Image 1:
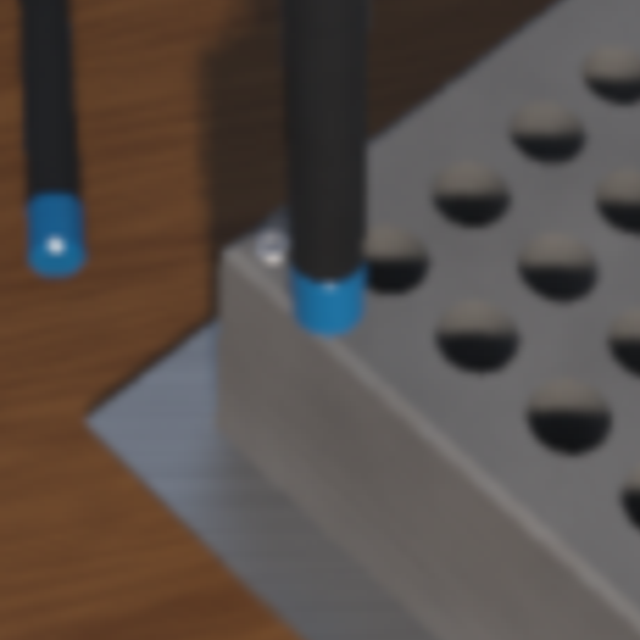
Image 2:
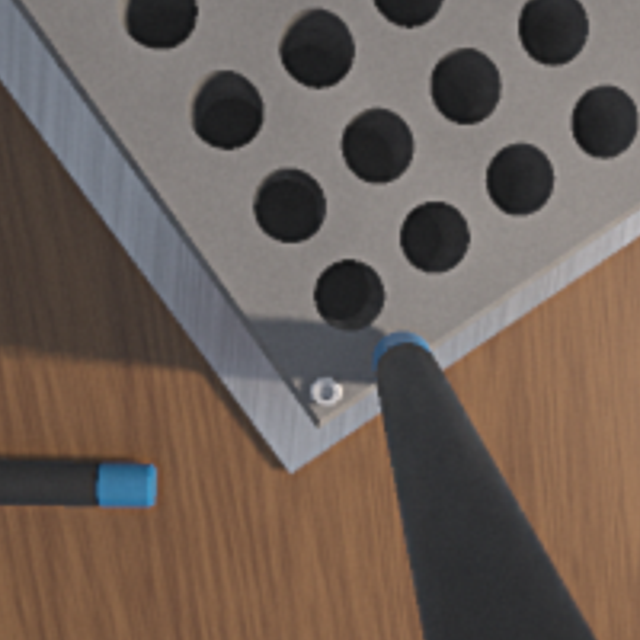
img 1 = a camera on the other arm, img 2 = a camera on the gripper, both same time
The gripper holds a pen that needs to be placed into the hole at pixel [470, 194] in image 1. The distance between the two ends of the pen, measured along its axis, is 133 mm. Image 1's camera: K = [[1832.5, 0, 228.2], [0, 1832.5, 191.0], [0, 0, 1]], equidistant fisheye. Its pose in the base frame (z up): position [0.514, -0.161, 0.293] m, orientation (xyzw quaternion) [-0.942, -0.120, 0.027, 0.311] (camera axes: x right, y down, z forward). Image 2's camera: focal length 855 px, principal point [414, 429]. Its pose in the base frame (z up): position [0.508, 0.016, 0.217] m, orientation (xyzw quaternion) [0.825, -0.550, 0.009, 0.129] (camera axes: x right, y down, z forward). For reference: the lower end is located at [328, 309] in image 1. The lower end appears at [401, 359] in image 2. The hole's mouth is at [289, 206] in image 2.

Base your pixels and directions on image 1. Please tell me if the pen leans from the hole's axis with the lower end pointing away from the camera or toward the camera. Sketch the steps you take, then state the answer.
Lower end at [328, 309]
50 mm back along its center line: [325, 78]
If it were straight, that would be at [354, 96]
The difference has a component of 14.3 px away from the camera
At about 6.02 px/mm, that's 14.3 / 6.02 = 2.4 mm
Its top leans asin(2.4 / 50) = 3° that way, so its lower end points toward the camera
Answer: toward
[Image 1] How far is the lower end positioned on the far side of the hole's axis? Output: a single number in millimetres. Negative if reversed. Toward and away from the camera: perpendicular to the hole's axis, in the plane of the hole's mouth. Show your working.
Lower end at [328, 309], hole at [470, 194]
Gap along the axis ≈ 2.8 mm
Pushed straight in, it lands at [326, 319]
Its miss has a component of 148.2 px toward the camera
Scale that way ≈ 5.3 px/mm
Offset = 148.2 / 5.3 = 28.0 mm
Answer: -28.0
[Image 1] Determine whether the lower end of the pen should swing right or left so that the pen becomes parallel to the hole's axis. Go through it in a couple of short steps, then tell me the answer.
Lower end at [328, 309]
50 mm back along its center line: [325, 78]
If it were straight, that would be at [354, 96]
The difference has a component of 32.7 px left
At about 7.82 px/mm, that's 32.7 / 7.82 = 4.2 mm
Its top leans asin(4.2 / 50) = 5° that way, so its lower end points right
Answer: left
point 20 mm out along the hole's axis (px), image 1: [487, 116]
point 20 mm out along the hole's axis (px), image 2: [291, 199]
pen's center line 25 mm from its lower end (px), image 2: [412, 390]
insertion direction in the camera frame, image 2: [-0.16, -0.20, 0.97]
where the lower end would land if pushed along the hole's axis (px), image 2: [399, 358]
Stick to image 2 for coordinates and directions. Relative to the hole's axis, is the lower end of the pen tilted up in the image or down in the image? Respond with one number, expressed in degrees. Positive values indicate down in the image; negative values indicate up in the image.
-4
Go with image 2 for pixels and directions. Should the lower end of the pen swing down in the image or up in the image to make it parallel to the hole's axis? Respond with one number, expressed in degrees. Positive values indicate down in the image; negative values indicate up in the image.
4
